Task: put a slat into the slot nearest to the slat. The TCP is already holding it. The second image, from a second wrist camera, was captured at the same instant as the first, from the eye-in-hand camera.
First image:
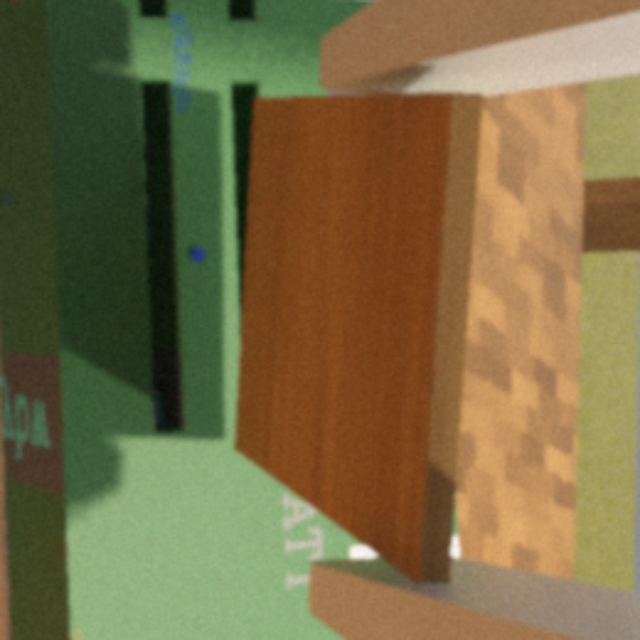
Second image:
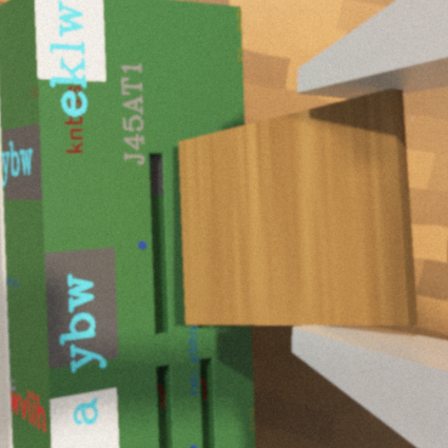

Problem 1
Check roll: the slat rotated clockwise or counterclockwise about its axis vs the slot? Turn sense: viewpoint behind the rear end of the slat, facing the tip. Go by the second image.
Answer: clockwise
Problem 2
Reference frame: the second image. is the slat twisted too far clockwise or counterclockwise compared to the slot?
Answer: clockwise
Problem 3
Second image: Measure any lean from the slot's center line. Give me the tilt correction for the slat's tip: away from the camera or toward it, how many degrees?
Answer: Away from the camera, 8°
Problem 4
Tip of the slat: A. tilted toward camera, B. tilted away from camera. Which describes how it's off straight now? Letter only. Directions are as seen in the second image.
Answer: A
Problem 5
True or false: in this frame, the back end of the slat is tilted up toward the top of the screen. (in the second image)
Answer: True
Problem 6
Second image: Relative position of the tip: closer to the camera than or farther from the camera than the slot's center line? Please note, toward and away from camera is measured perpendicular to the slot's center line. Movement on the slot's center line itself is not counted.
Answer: farther
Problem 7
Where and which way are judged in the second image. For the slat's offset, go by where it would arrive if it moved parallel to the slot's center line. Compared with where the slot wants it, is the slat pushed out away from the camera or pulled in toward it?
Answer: Pushed out
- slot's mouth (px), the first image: [251, 253]
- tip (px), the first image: [255, 275]
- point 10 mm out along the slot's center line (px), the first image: [281, 251]
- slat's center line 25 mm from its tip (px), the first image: [311, 294]
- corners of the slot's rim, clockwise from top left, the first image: [231, 81], [257, 82], [270, 422], [244, 424]
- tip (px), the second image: [186, 232]
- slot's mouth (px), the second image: [159, 243]
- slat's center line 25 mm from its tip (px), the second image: [253, 224]
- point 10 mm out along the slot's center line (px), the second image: [178, 245]
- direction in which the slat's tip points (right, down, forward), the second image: [-0.68, 0.11, 0.72]
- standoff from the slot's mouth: 0.009 m
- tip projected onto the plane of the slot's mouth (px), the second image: [170, 231]
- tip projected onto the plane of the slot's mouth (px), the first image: [229, 276]
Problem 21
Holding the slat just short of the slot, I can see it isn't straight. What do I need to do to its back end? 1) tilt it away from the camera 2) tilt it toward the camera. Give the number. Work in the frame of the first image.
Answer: 1
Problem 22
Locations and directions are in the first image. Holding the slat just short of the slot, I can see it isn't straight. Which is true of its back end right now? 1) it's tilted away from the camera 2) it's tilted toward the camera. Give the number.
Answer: 2
